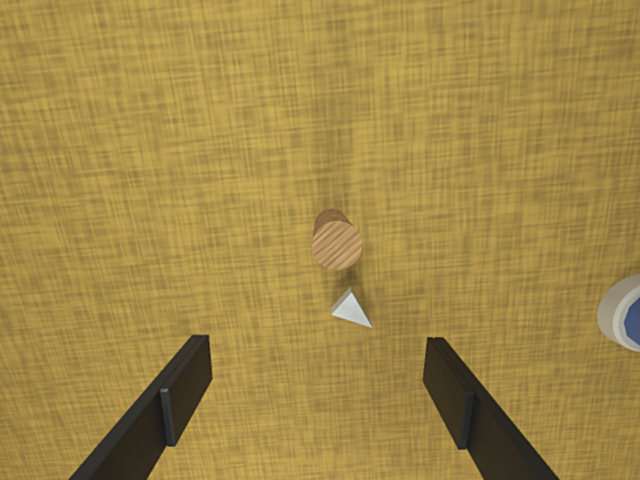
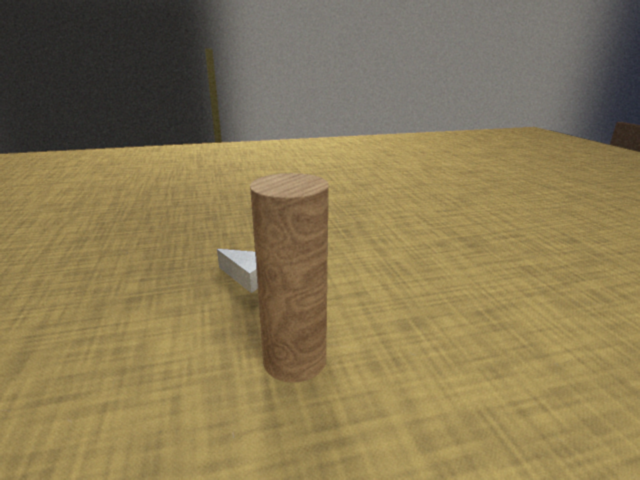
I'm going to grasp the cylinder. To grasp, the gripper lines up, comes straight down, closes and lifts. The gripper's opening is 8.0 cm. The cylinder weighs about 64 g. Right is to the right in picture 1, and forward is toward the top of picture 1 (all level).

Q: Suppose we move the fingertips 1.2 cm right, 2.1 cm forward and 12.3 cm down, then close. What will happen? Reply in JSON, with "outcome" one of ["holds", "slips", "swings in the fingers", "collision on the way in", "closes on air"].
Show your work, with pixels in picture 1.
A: Open fingertips: [285, 237] and [382, 238]
Their height above the table: 7.7 cm
Way in: clear.
The fingers overlap it by 2.7 cm from their tips.
Width at the pads: 3.5 cm
Once gripped, the pads press on it head-on.
Weight: about 64 g
Center of mass: [333, 232], 0.1 cm horizontally from the middle of where it's gripped
The pads can hold that.
Answer: {"outcome": "holds"}
